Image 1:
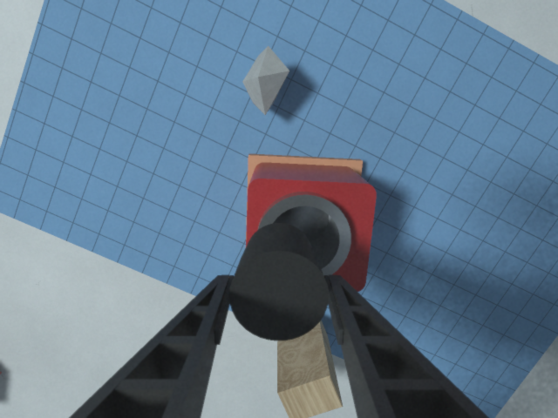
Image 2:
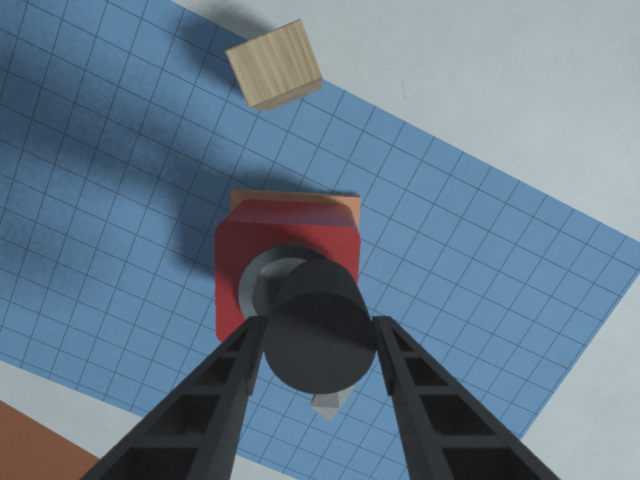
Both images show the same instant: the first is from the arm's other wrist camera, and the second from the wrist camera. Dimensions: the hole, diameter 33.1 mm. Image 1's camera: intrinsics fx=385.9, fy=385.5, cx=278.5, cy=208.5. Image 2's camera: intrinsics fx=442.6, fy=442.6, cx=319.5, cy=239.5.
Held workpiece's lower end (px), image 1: [279, 254]
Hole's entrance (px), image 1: [303, 240]
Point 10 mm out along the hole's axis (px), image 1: [305, 248]
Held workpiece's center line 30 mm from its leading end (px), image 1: [279, 284]
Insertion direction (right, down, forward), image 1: [0.00, -0.26, 0.97]
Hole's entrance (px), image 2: [291, 296]
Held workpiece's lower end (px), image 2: [319, 294]
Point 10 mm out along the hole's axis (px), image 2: [290, 306]
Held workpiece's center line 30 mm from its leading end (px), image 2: [319, 330]
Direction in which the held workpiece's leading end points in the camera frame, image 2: [0.00, -0.26, 0.97]
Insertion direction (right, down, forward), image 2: [0.00, -0.26, 0.97]
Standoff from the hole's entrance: 7.4 mm
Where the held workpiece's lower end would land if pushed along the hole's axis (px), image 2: [320, 287]
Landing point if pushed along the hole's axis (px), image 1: [278, 248]
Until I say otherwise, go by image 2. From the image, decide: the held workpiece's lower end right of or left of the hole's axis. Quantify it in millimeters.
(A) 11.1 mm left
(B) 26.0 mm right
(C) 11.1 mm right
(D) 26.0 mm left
C
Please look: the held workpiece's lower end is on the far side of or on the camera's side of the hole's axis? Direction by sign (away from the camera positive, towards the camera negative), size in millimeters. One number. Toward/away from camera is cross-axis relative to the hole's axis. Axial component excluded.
-4.9
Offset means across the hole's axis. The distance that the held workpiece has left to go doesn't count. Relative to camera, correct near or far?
Far
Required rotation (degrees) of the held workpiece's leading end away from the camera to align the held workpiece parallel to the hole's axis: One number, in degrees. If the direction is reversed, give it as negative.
0
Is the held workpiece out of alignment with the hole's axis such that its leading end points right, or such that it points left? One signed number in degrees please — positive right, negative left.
0
